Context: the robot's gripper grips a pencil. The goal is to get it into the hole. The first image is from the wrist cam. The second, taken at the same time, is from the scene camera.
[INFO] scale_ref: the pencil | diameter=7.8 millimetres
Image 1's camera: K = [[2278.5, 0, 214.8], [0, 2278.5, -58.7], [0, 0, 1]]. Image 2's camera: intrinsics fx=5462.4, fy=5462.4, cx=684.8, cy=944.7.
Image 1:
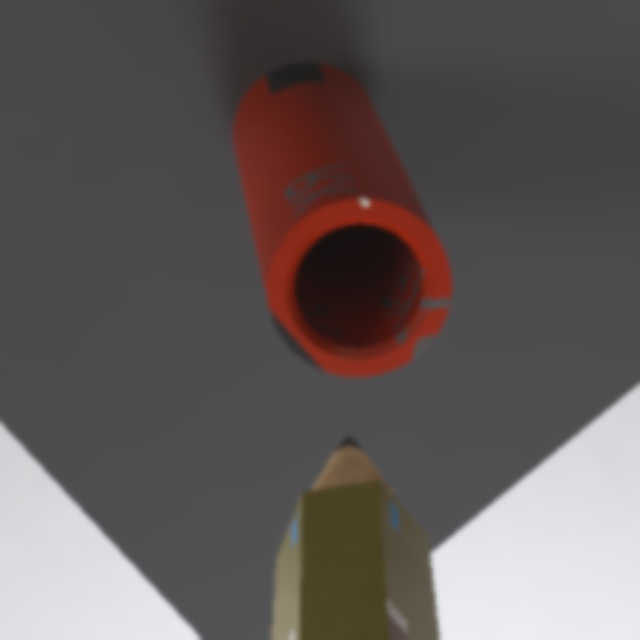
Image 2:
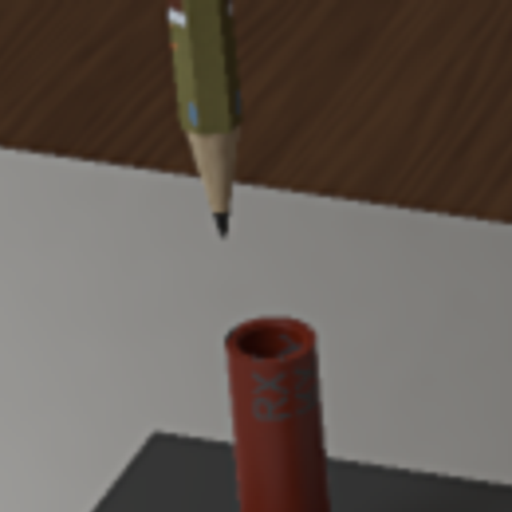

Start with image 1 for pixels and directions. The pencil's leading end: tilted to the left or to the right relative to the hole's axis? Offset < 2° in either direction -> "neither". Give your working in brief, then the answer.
Leading end at (349, 443)
20 mm back along its center line: (353, 589)
If it were straight, that would be at (393, 602)
The difference has a component of 33.6 px to the left
At about 20.76 px/mm, that's 33.6 / 20.76 = 1.6 mm
Its back end leans asin(1.6 / 20) = 5° that way, so its leading end points to the right
Final answer: Right
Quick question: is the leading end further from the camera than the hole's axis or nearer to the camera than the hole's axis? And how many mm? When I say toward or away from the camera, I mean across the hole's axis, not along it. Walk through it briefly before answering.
Image 1: leading end at (349, 443), hole at (359, 288)
Image 2: leading end at (223, 237), hole at (270, 339)
Let g be the gap along the axis, d the offset away from image 1's camera, and s the offset to the right in image 1
s ≈ -3.3 mm
In image 1 it looks 8.0 mm out along the axis: 0.33 g + 0.94 d + 0.03 s = 8.0
In image 2 it looks 13.2 mm out along the axis: 0.87 g - 0.34 d - 0.37 s = 13.2
Solving: g = 15.1 mm, d = 3.3 mm
Final answer: Further, 3.3 mm
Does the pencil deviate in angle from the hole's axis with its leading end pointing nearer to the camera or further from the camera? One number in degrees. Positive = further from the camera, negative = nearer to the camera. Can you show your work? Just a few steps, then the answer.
Leading end at (349, 443)
20 mm back along its center line: (353, 589)
If it were straight, that would be at (393, 602)
The difference has a component of 23.1 px nearer to the camera
At about 19.38 px/mm, that's 23.1 / 19.38 = 1.2 mm
Its back end leans asin(1.2 / 20) = 3° that way, so its leading end points further from the camera
Final answer: 3
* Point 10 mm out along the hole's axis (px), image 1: (378, 342)
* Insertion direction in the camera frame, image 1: [-0.05, -0.17, 0.98]
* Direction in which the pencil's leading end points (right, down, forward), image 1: [0.05, -0.13, 0.99]
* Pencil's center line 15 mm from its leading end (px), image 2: (212, 125)
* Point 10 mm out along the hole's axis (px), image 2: (264, 270)
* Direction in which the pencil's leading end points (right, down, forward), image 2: [0.05, 0.86, 0.51]
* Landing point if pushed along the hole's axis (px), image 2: (233, 341)
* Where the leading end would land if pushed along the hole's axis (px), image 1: (324, 352)
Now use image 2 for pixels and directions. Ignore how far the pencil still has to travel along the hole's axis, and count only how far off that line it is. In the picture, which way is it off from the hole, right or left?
left
